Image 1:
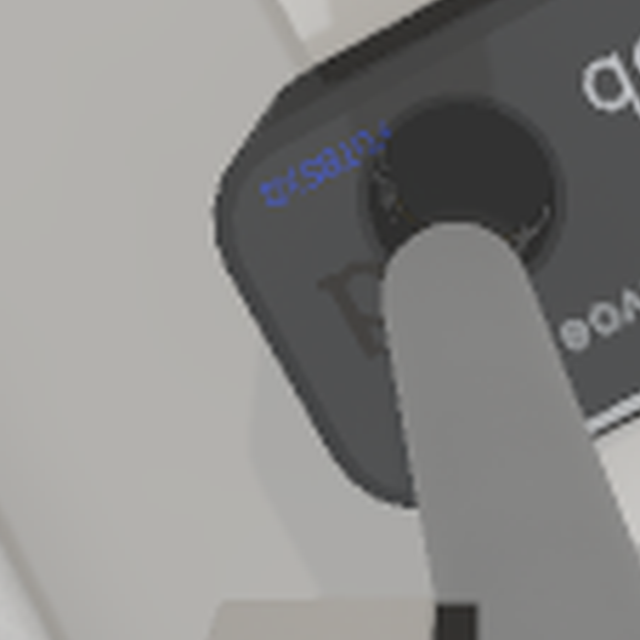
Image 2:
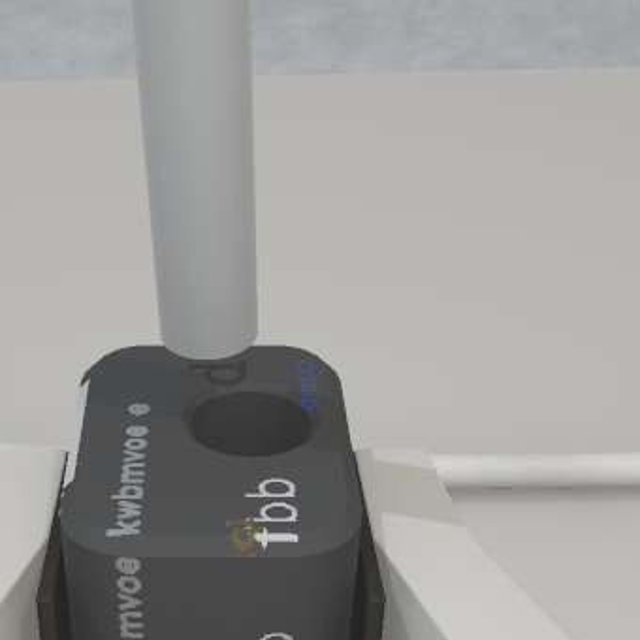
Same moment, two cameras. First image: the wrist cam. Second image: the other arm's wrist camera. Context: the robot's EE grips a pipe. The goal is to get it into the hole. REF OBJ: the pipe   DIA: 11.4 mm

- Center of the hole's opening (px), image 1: (461,200)
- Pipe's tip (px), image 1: (455,297)
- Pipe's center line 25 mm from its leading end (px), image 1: (475,365)
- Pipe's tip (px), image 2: (209,331)
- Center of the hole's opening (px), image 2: (250,417)
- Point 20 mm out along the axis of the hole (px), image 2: (254,262)
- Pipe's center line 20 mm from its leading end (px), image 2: (200,169)
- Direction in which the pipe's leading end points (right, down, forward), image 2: [0.05, 0.72, 0.69]
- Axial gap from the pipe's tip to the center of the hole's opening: 10 mm
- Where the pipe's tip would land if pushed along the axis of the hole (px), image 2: (209,405)
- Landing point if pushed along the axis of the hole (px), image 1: (461,273)

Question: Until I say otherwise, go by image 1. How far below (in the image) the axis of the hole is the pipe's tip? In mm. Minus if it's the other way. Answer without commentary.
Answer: 6

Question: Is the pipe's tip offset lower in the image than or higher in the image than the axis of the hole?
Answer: Lower

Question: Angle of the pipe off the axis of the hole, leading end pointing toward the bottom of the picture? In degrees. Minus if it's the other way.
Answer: 0

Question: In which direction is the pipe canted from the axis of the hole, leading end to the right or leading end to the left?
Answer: Left

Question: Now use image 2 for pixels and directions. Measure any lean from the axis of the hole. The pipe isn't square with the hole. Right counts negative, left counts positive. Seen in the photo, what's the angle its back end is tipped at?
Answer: 3°
